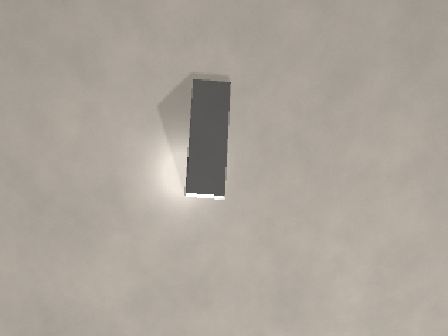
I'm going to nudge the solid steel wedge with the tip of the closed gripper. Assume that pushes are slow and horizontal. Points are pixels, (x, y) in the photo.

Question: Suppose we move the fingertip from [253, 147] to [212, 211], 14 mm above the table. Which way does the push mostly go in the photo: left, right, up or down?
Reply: down

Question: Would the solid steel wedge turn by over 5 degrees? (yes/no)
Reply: yes
